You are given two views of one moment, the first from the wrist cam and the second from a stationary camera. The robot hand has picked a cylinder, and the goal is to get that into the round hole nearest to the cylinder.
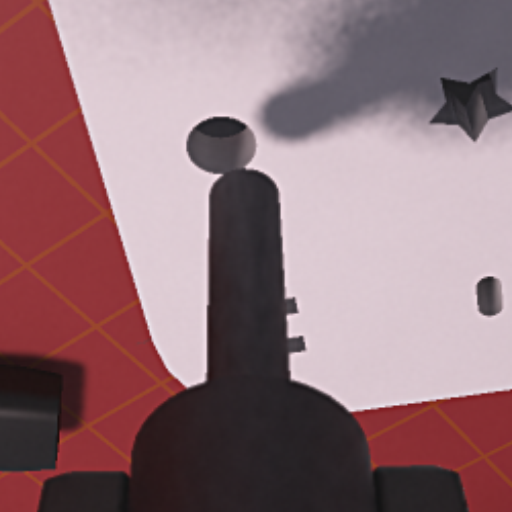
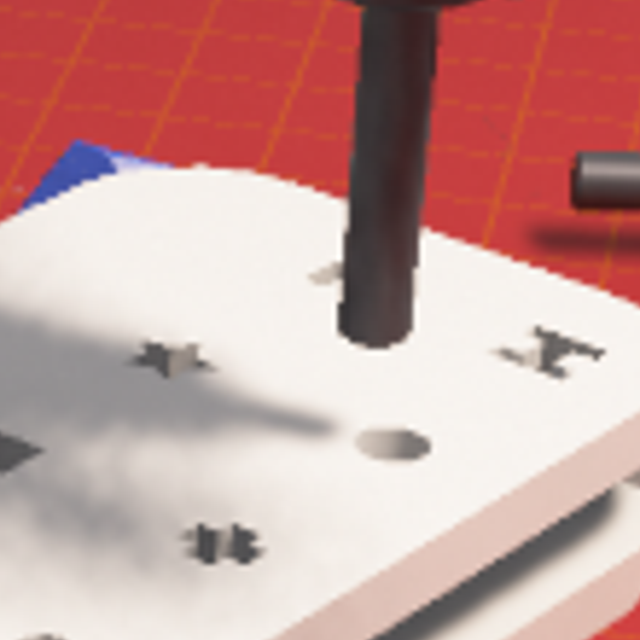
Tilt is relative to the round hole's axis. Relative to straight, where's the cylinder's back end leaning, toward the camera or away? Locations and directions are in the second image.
It's leaning toward the camera.
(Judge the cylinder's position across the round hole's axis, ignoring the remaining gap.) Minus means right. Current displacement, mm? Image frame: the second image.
3 mm
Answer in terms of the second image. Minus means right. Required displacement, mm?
-3 mm
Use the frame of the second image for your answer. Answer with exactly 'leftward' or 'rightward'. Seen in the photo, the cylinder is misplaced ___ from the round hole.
leftward
